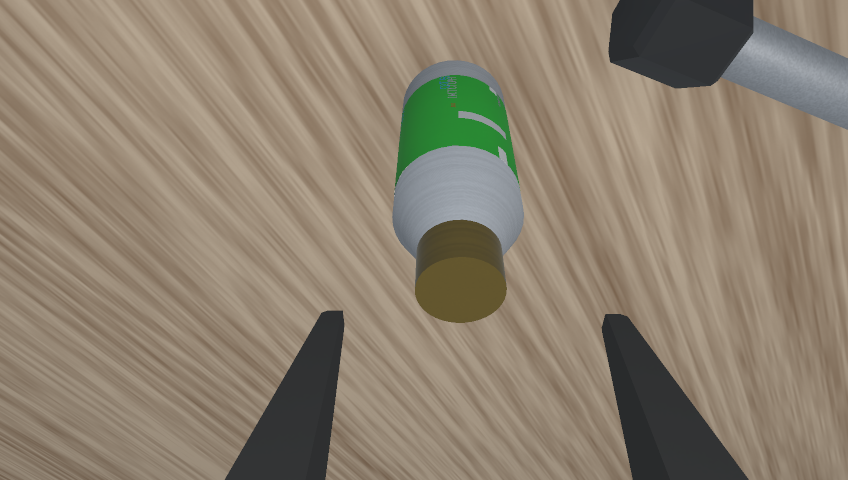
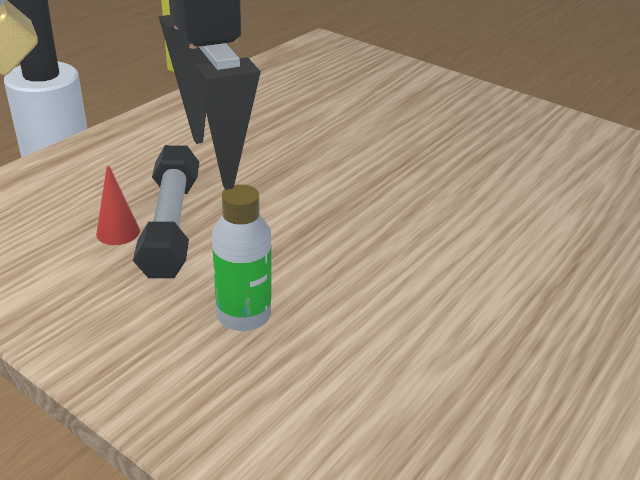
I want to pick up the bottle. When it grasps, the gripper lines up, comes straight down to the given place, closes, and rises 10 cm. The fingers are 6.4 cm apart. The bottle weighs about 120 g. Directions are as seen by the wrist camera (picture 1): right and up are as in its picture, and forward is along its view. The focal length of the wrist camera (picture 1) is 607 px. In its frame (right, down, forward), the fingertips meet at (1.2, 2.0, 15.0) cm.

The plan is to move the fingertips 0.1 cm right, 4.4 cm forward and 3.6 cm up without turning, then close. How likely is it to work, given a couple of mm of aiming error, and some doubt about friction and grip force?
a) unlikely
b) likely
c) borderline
a

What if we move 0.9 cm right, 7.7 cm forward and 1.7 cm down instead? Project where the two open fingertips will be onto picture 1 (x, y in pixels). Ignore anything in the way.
(394, 337) and (566, 339)

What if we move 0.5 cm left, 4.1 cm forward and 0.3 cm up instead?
(345, 292) and (549, 294)
